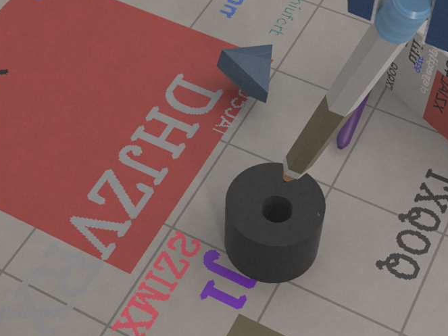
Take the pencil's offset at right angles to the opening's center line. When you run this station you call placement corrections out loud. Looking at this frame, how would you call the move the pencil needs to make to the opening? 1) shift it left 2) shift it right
1
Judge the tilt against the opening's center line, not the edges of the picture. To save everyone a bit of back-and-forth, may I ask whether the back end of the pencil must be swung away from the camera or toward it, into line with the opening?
Away
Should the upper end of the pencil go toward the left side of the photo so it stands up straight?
Yes
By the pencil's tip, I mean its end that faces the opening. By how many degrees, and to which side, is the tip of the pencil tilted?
9° to the left
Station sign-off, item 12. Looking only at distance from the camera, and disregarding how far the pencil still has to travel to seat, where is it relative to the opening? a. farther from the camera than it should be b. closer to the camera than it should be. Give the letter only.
b
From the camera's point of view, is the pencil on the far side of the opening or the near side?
The near side
